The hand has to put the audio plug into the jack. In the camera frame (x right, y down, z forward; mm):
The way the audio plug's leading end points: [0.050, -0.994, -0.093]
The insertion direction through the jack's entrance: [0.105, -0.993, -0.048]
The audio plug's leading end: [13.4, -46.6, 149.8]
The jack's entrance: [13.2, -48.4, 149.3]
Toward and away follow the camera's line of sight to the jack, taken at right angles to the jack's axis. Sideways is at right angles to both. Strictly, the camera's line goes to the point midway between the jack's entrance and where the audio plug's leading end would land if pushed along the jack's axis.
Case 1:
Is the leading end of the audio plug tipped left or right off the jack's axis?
left
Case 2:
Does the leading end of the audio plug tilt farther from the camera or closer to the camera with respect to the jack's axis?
closer
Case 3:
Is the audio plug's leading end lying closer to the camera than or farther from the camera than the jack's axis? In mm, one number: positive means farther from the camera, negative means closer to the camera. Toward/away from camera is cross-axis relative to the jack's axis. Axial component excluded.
+0.4
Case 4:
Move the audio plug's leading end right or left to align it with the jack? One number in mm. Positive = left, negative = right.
+0.4
